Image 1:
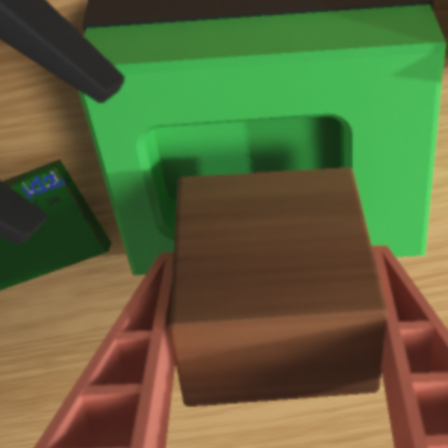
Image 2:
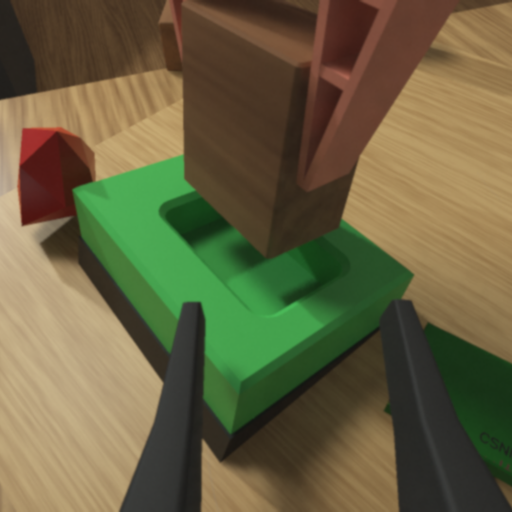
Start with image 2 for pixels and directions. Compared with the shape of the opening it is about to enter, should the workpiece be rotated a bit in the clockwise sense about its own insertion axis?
No
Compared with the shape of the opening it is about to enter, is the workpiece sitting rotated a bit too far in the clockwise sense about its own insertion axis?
Yes
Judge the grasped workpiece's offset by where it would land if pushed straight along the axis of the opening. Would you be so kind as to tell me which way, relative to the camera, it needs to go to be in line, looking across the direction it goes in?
Toward the camera
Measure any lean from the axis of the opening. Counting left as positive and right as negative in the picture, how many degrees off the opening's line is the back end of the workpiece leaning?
2°
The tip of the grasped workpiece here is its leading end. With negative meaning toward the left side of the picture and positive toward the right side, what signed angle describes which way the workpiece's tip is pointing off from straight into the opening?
+2°
